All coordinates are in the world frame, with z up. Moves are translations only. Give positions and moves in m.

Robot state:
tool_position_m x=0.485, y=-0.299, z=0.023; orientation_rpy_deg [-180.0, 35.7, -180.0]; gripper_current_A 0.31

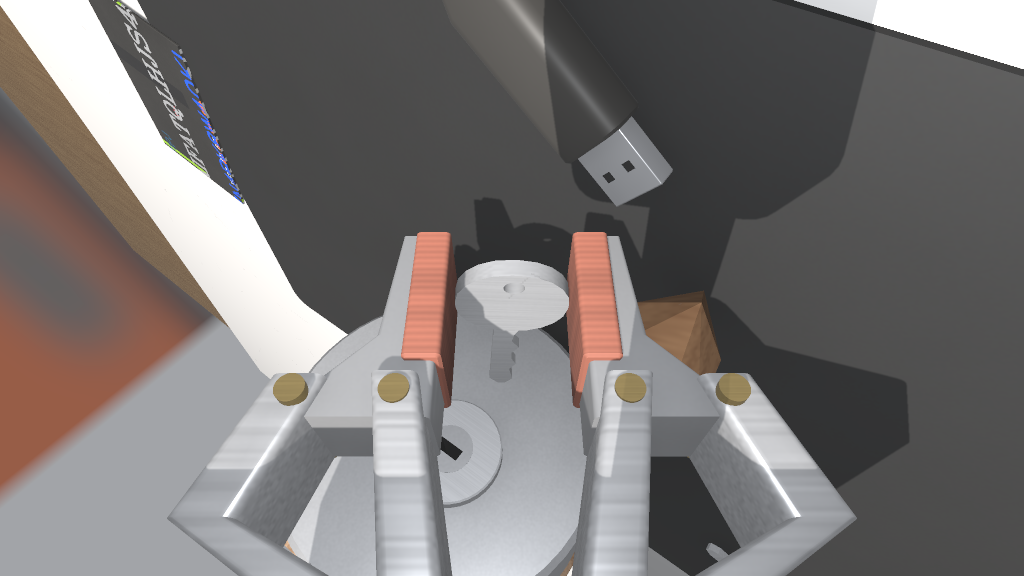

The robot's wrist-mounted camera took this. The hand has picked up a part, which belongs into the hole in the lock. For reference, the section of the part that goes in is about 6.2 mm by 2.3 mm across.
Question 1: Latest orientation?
[-180.0, 35.7, -180.0]

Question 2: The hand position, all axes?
x=0.485, y=-0.299, z=0.023

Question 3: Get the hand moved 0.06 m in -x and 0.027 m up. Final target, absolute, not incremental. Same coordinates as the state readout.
x=0.425, y=-0.299, z=0.050
